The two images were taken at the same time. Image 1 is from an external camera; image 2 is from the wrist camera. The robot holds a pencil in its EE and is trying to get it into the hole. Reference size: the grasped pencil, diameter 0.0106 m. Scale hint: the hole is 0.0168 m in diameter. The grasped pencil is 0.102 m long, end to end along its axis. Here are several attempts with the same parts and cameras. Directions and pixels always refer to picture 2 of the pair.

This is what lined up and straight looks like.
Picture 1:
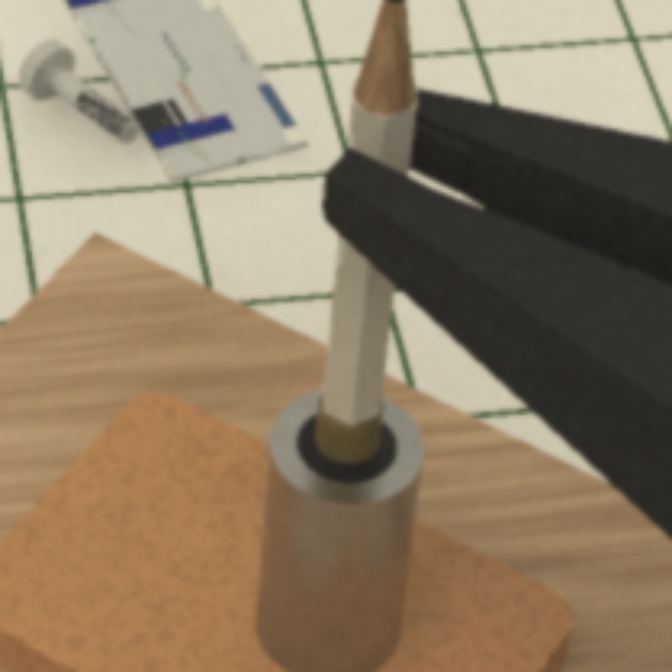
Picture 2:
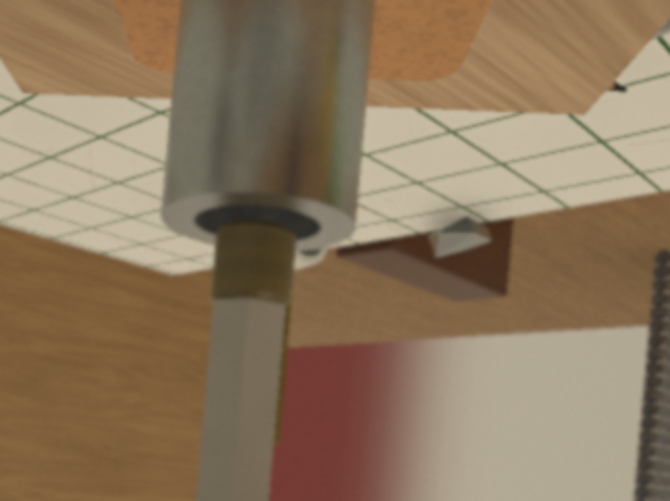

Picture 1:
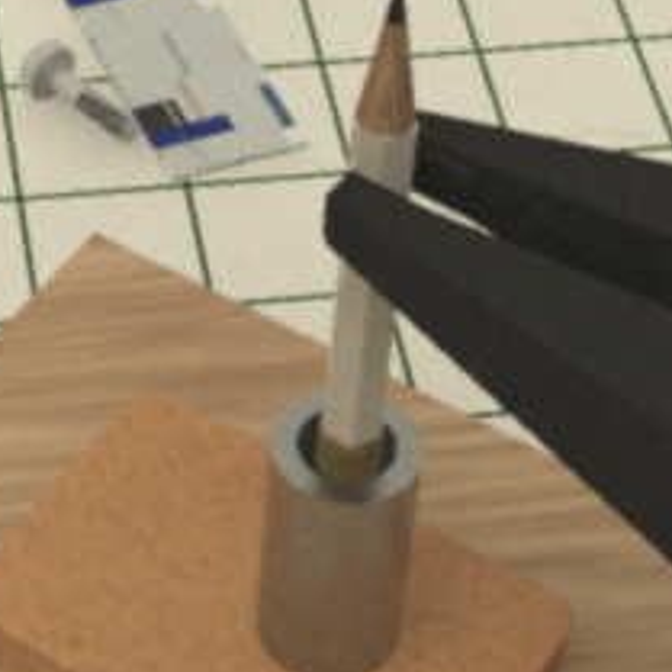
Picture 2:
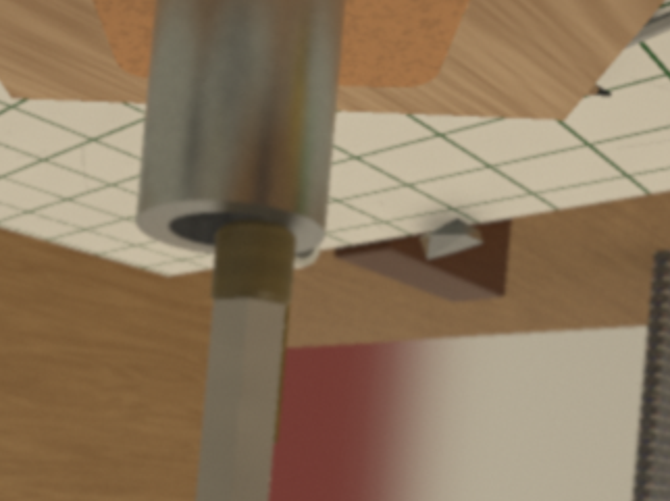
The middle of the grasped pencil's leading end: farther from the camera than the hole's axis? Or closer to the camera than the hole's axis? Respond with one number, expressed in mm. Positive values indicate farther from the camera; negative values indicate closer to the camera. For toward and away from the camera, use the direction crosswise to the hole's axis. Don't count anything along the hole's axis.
-2.6
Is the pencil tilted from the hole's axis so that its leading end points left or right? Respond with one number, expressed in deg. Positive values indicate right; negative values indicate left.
0
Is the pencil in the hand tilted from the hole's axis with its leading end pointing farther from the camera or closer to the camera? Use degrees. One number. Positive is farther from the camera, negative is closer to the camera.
0
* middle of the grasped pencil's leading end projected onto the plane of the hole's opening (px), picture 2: x=256, y=228

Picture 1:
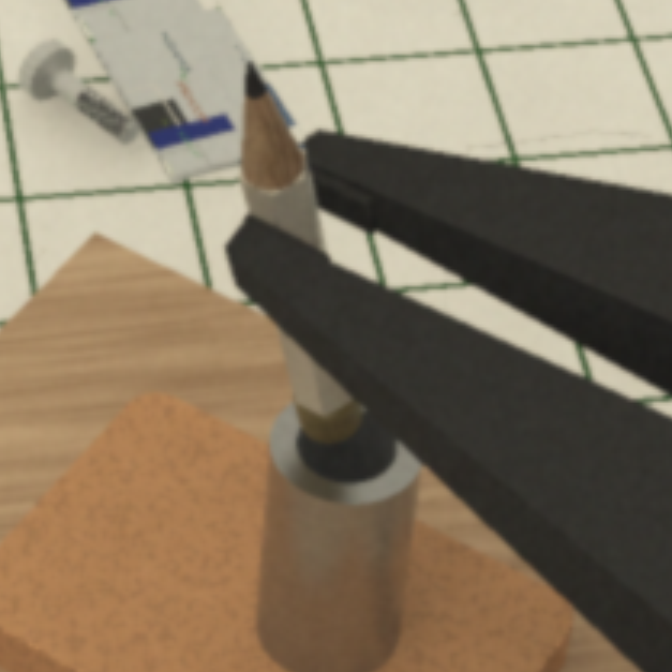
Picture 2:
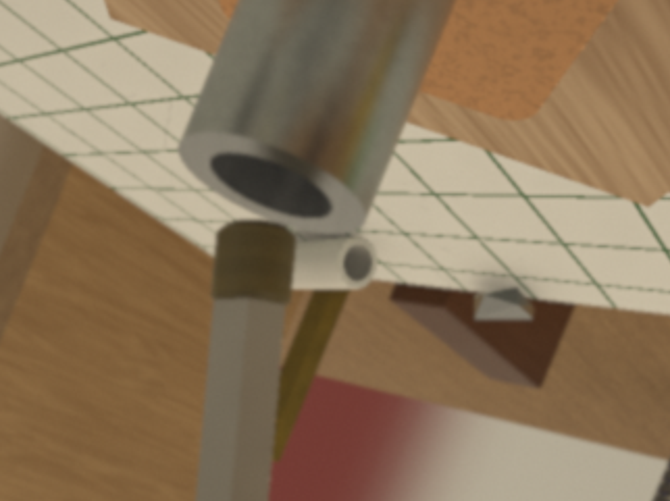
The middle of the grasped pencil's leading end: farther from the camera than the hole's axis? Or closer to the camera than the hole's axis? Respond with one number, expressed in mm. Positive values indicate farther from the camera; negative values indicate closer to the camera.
3.4
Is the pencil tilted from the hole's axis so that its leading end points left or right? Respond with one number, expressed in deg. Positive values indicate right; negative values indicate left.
-17
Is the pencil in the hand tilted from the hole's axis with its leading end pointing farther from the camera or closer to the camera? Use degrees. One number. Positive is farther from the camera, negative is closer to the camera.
1
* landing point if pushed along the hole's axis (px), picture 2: x=270, y=196

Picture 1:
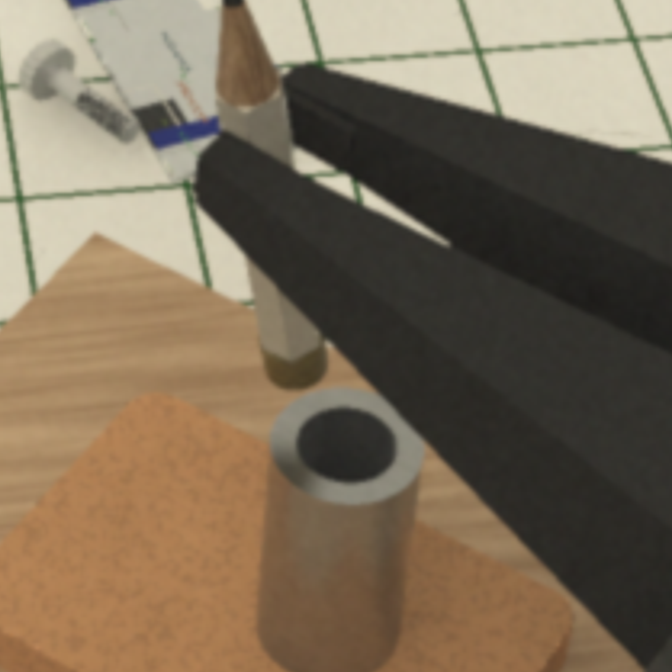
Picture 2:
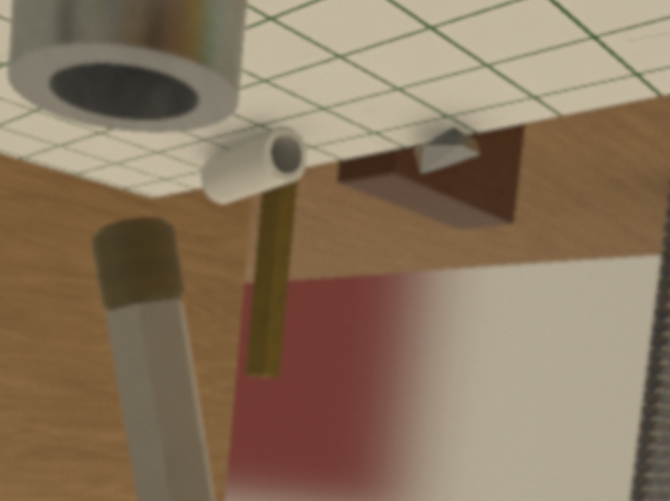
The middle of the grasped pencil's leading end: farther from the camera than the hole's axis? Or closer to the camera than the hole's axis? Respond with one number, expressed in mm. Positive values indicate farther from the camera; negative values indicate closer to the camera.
10.5
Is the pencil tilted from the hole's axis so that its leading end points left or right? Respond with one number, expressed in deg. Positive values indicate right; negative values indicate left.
-14
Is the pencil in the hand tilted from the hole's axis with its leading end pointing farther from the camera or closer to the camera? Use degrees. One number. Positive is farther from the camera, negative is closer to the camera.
1
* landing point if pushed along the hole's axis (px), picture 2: x=139, y=126
